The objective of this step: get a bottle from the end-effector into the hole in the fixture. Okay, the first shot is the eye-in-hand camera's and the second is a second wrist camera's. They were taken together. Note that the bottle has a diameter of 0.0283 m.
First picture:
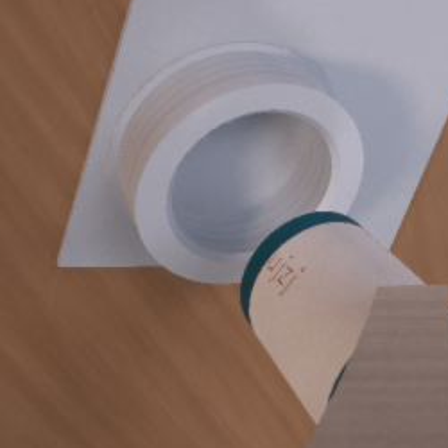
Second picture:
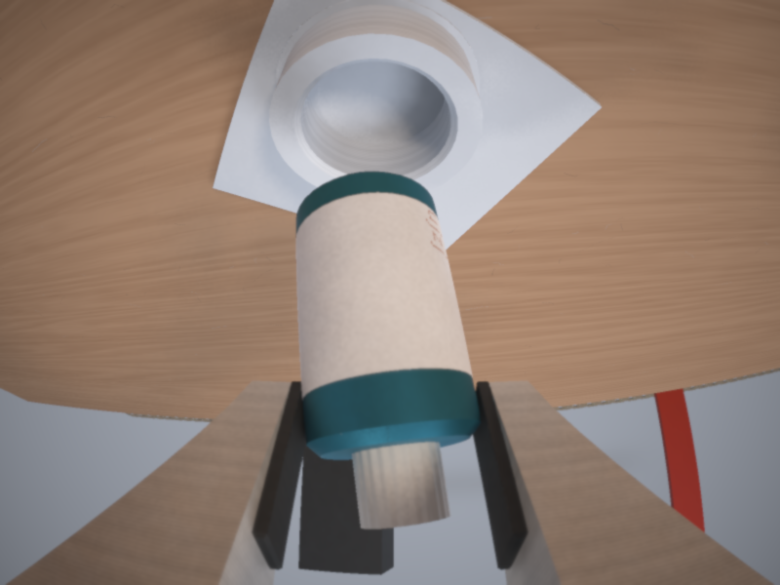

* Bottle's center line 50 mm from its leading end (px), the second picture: (398, 467)
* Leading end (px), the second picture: (365, 211)
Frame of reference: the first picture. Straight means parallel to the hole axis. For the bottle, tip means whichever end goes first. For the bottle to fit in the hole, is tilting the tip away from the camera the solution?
No
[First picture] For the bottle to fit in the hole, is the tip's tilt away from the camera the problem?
Yes
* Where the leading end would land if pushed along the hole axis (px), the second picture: (369, 127)
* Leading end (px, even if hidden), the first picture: (304, 271)
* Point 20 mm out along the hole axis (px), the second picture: (373, 185)
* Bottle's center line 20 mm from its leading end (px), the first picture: (351, 325)
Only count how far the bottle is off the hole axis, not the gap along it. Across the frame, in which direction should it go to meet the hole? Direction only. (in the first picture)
right
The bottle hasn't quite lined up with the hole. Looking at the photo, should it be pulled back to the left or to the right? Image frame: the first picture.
It should be pulled back to the right.
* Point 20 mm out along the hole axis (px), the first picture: (291, 240)
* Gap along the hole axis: 28 mm
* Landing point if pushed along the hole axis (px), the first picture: (256, 195)
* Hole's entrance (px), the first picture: (258, 189)
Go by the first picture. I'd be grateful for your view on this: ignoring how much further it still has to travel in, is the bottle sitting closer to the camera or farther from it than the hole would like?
farther
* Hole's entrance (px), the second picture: (375, 129)
